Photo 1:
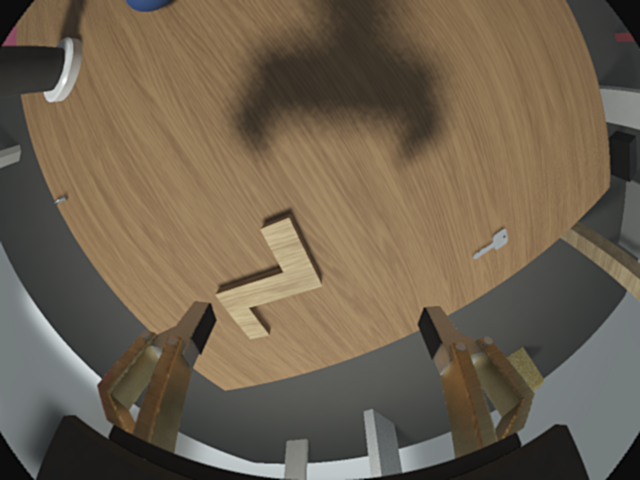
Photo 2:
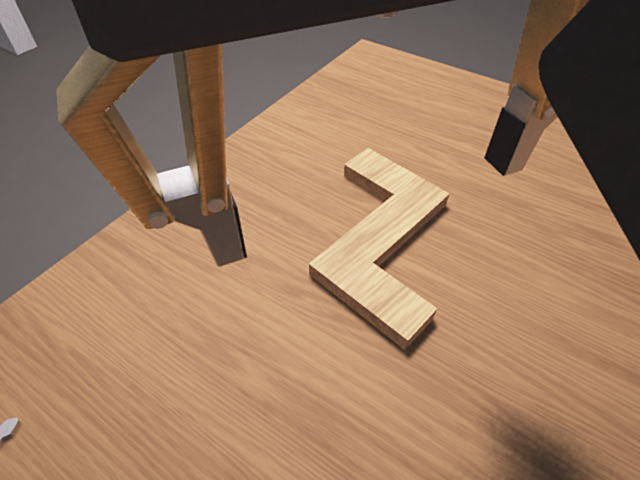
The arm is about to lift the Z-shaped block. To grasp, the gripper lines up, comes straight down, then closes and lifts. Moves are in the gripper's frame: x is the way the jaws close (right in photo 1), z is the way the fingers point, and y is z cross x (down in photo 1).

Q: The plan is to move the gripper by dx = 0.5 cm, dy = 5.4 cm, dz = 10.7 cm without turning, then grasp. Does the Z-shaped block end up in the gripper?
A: No.

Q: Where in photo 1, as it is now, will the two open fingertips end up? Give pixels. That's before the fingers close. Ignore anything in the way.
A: (271, 278) and (373, 280)

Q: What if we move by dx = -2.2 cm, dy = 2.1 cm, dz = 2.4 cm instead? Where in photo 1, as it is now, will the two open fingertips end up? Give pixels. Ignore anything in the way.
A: (204, 307) and (365, 315)

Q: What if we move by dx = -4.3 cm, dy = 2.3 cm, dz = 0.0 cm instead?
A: (164, 330) and (331, 349)
